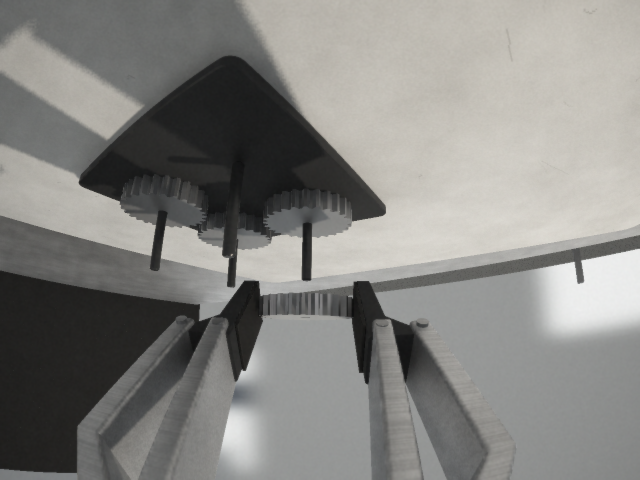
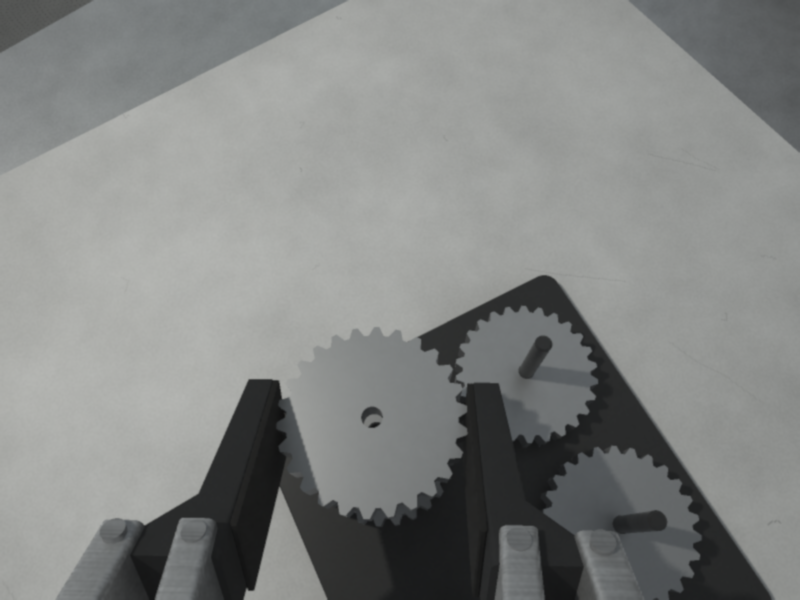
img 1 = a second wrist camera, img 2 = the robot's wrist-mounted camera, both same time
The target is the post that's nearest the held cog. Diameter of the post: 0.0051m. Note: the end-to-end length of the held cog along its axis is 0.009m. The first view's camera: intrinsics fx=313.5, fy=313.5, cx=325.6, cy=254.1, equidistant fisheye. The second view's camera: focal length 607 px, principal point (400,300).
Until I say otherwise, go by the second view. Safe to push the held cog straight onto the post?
Yes. It's lined up and straight, so guide it straight on.
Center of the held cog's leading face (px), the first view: (306,299)
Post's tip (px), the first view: (306,280)
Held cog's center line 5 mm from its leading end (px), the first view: (306,309)
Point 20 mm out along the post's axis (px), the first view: (306,320)
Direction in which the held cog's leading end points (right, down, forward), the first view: [0.00, -0.97, 0.26]
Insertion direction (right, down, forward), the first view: [0.00, -0.97, 0.26]
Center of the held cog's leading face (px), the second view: (374,424)
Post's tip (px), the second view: (376,430)
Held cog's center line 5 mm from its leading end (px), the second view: (373,420)
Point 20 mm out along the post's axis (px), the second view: (371,415)
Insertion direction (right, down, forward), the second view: [0.02, 0.38, 0.93]
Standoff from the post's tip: 9 mm
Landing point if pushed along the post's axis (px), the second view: (376,431)
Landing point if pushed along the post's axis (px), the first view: (306,280)
